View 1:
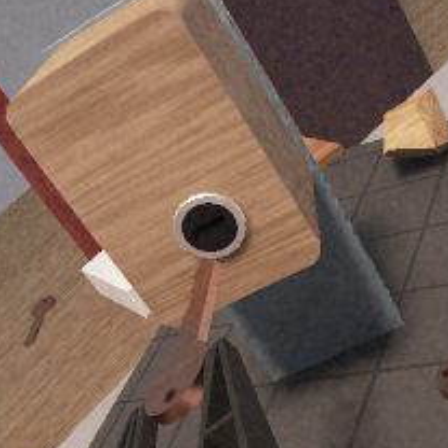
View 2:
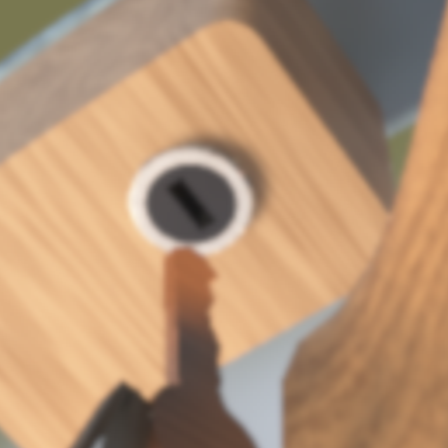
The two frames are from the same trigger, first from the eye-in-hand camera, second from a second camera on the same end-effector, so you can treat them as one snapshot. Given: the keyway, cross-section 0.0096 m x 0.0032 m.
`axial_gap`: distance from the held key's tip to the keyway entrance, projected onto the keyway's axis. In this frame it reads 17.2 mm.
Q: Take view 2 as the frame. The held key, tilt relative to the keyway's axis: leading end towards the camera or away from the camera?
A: towards
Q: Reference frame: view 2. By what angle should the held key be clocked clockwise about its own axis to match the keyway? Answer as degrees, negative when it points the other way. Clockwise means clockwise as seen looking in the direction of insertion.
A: 14.4
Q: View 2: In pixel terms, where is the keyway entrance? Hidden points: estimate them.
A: [191, 204]
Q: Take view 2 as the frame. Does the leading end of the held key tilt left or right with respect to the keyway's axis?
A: left
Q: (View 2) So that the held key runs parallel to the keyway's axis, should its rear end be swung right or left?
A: left
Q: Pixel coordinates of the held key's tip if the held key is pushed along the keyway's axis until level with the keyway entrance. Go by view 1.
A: [212, 231]
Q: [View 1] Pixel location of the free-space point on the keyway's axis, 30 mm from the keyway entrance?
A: [201, 288]
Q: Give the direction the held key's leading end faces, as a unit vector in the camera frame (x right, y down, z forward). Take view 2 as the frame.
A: [-0.15, -0.66, 0.73]
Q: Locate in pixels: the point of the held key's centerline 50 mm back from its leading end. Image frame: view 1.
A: [174, 410]
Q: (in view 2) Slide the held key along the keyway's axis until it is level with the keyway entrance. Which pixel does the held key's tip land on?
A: [198, 200]
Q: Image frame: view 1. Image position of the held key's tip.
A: [208, 264]
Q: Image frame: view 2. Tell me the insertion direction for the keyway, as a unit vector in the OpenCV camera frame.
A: [-0.08, -0.61, 0.79]
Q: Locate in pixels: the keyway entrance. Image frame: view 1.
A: [209, 227]
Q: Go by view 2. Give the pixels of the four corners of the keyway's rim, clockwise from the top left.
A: [165, 187], [181, 177], [216, 221], [200, 231]
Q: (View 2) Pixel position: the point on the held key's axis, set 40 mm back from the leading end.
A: [201, 443]
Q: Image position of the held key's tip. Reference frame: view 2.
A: [191, 256]
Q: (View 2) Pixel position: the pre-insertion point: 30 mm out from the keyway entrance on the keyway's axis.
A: [179, 308]
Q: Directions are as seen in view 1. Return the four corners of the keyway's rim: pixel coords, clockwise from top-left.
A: [190, 231], [222, 215], [228, 224], [197, 240]
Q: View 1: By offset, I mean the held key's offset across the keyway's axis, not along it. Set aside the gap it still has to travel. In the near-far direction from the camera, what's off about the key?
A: It's too far from the camera.
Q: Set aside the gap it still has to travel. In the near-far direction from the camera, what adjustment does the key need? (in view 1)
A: Move it nearer the camera.
